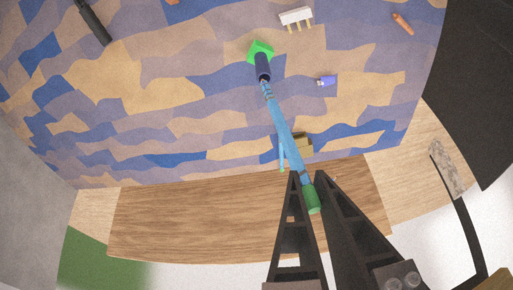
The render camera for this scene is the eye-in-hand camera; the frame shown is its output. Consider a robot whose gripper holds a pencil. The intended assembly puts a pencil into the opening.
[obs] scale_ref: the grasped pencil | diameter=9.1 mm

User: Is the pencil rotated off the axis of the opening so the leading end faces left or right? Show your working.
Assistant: Leading end at [261, 78]
50 mm back along its center line: [273, 105]
If it were straight, that would be at [266, 110]
The difference has a component of 7.1 px right
At about 1.22 px/mm, that's 7.1 / 1.22 = 5.8 mm
Its rear end leans asin(5.8 / 50) = 7° that way, so its leading end points left
=> Left

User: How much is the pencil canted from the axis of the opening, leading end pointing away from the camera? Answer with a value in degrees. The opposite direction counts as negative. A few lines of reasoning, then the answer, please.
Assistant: If it were straight, the pencil would be seen about 33° from end-on
It's seen about 28° from end-on
Its rear end leans 33 - 28 = 5° toward the camera, so its leading end points away from the camera
=> +5
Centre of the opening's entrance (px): [264, 78]
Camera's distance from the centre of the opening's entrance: 22.1 cm
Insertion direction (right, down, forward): [-0.07, -0.74, 0.67]
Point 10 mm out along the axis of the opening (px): [265, 84]
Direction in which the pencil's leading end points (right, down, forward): [-0.17, -0.66, 0.73]
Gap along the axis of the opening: 3.9 mm
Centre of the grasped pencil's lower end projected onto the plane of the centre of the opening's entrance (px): [261, 76]
